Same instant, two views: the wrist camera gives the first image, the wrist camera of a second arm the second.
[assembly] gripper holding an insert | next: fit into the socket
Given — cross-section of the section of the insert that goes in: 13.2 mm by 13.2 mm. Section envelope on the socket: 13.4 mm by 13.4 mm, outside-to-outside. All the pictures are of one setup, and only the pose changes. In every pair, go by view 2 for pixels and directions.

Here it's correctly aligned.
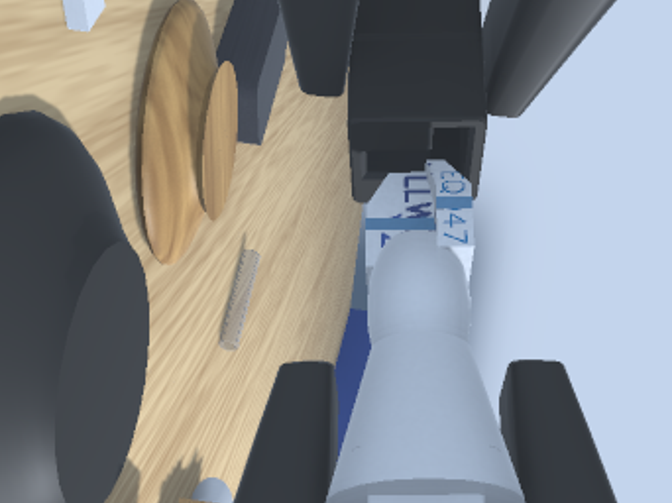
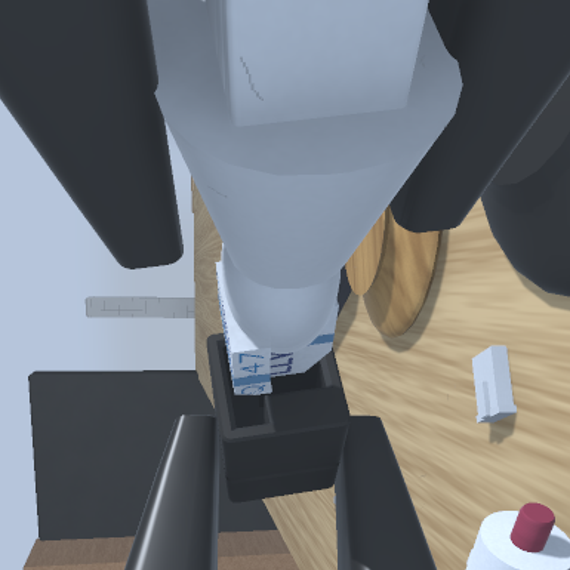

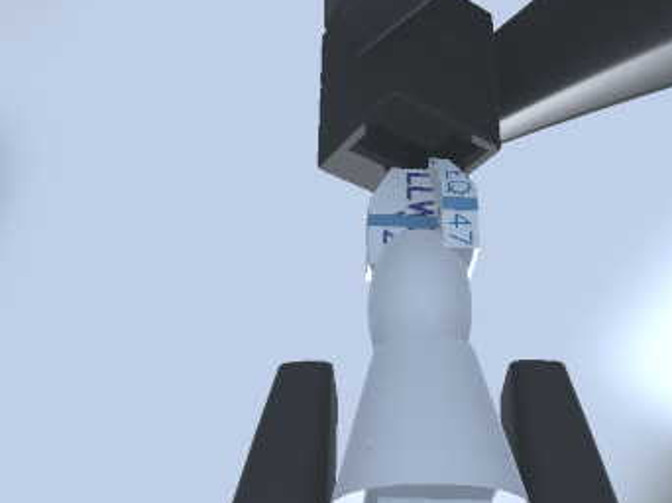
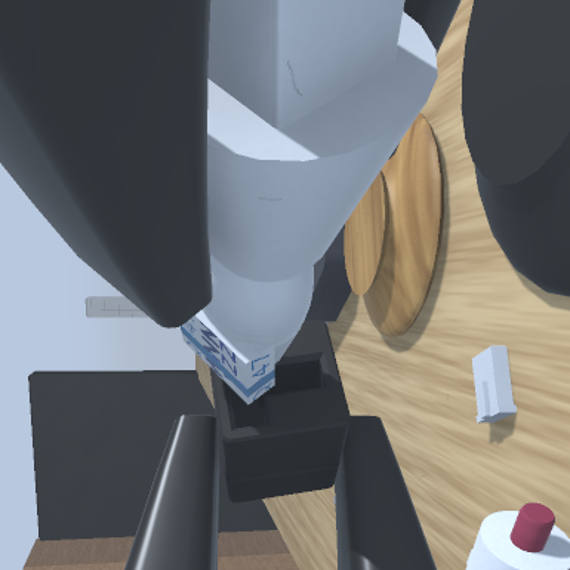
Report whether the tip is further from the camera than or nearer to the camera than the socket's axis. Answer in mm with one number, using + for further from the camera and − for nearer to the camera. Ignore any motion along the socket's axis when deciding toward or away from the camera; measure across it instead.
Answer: 1.1
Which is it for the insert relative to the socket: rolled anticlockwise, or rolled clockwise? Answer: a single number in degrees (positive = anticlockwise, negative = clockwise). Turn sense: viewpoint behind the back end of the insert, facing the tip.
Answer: 32
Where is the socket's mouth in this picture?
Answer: [276, 376]
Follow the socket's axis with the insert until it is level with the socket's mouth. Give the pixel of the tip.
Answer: [254, 370]
